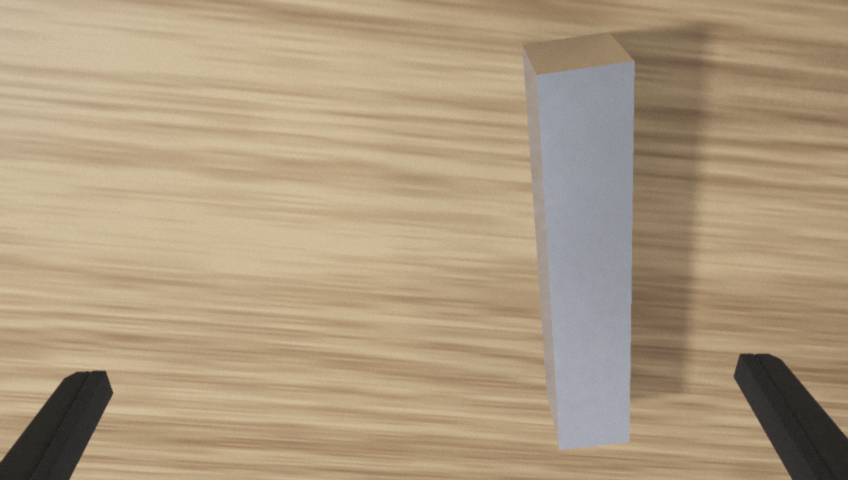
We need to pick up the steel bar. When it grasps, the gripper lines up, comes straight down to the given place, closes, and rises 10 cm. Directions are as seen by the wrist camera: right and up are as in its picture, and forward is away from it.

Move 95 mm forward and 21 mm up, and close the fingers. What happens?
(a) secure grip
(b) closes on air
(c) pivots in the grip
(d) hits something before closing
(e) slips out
d

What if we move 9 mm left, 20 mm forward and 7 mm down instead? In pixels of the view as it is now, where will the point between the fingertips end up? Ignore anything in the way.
(374, 388)

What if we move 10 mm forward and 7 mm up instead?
(423, 316)

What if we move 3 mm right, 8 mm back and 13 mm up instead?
(447, 289)

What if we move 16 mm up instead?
(423, 264)

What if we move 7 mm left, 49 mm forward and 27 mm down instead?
(391, 455)

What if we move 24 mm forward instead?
(422, 346)
